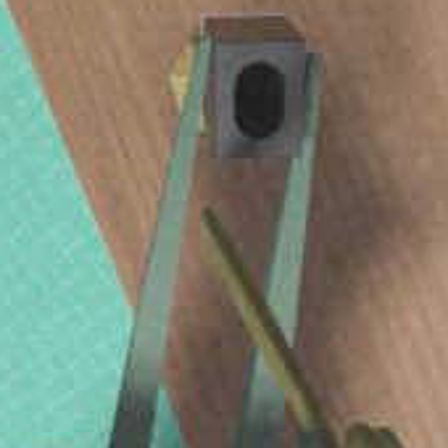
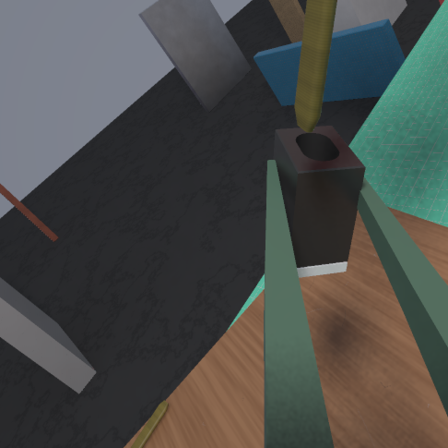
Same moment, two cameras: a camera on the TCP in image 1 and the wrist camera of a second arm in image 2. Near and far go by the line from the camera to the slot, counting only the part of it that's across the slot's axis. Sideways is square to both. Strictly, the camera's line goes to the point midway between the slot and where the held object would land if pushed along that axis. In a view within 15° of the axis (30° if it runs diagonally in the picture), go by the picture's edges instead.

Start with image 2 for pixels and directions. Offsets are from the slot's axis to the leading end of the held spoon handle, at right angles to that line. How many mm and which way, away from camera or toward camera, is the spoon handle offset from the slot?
24.4 mm toward the camera.

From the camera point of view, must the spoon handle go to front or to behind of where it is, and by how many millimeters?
To behind, 24.4 mm

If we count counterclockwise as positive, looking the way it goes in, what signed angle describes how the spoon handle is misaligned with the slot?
9°

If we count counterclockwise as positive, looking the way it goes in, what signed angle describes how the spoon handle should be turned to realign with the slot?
-9°

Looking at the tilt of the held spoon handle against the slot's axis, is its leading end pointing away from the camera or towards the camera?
towards

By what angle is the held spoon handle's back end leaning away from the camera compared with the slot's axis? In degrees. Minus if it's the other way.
5

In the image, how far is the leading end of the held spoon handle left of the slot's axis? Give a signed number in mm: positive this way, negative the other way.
3.5

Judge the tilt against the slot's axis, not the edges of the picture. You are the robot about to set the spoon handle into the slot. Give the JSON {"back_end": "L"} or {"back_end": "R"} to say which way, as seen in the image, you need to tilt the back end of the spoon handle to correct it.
{"back_end": "L"}
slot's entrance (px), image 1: (259, 100)
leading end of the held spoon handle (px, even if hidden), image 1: (207, 223)
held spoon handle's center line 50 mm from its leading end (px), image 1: (245, 292)
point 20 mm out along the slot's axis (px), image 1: (270, 121)
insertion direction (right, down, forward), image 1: [-0.03, -0.42, 0.91]
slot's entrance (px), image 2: (316, 146)
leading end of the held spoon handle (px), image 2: (304, 127)
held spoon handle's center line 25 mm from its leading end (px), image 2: (319, 12)
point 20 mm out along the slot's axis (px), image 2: (324, 82)
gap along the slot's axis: 18.1 mm
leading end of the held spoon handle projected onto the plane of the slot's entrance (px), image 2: (298, 193)
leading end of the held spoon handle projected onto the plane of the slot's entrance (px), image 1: (201, 198)
